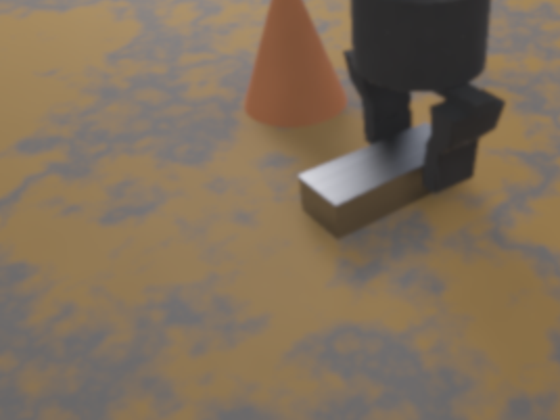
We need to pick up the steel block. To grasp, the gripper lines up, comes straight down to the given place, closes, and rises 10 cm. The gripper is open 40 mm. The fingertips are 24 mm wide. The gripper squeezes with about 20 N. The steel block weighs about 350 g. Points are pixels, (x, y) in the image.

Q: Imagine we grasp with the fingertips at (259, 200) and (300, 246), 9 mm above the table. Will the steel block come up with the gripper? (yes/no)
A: no
